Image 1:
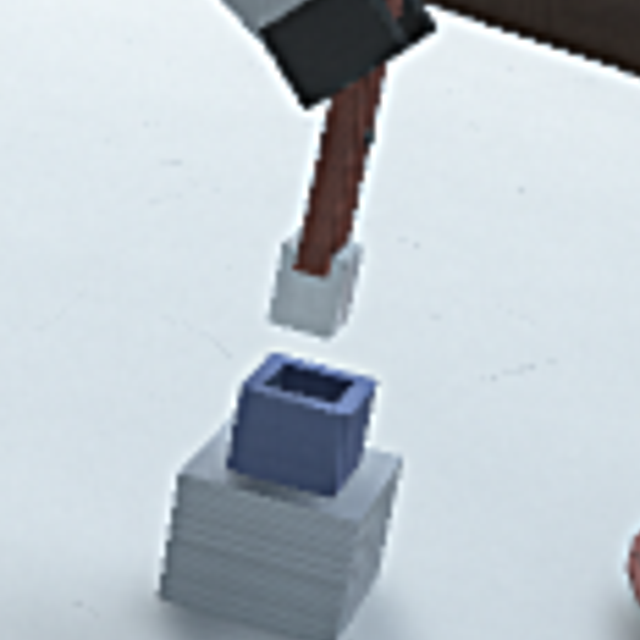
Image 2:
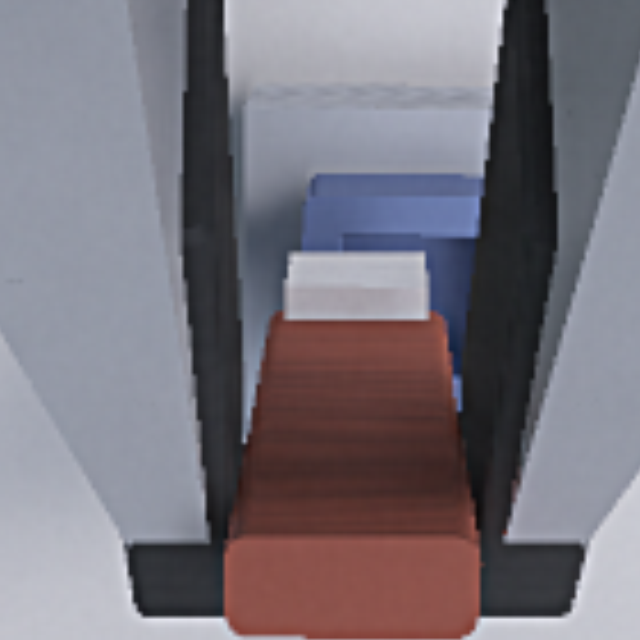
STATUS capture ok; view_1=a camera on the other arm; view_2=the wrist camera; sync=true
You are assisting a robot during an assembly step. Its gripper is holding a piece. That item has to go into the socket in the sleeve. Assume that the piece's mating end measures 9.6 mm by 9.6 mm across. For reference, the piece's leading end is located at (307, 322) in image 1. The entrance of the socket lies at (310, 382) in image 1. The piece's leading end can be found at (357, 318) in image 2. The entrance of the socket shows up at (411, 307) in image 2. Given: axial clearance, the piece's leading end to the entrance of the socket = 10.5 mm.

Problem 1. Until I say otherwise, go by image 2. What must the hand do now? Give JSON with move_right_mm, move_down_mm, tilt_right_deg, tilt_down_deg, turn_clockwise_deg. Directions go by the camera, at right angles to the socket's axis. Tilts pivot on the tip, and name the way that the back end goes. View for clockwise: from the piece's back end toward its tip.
{"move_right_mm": 4.2, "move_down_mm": 1.2, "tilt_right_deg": 0, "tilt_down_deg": -1, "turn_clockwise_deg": 0}
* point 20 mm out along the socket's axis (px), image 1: (334, 255)
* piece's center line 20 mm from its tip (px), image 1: (335, 191)
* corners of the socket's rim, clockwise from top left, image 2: (342, 236), (484, 237), (478, 377), (340, 376)
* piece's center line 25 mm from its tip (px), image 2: (355, 405)
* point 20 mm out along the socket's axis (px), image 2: (417, 361)
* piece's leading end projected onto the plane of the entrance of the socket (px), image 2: (357, 292)
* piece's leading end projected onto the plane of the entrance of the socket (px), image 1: (295, 389)
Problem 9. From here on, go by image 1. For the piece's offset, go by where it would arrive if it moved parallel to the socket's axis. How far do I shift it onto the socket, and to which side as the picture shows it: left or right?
2.0 mm to the right
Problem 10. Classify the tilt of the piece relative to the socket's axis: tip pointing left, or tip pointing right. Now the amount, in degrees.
left, 1.4 degrees
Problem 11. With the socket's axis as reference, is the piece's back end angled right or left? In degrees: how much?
right, 1.4 degrees
